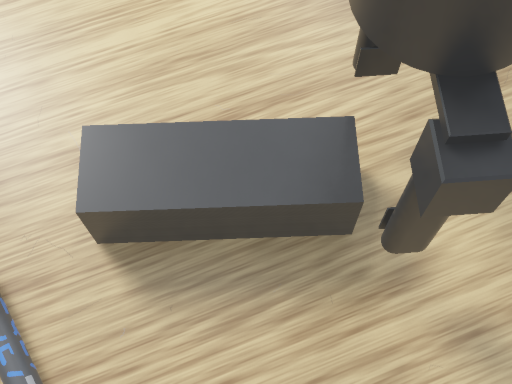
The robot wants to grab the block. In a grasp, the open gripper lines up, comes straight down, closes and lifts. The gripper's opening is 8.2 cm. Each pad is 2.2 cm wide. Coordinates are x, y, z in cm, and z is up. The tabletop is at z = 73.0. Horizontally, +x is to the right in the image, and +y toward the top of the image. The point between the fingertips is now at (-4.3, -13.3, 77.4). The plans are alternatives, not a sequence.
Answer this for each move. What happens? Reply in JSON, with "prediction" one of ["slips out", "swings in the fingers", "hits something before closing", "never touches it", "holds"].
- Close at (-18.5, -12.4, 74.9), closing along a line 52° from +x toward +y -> {"prediction": "slips out"}
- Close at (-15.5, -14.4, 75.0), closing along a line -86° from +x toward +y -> {"prediction": "holds"}
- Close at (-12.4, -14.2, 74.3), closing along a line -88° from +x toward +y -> {"prediction": "holds"}
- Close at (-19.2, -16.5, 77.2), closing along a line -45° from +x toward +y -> {"prediction": "slips out"}
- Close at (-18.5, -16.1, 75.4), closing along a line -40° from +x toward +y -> {"prediction": "slips out"}
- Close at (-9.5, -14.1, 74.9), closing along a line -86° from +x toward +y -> {"prediction": "holds"}
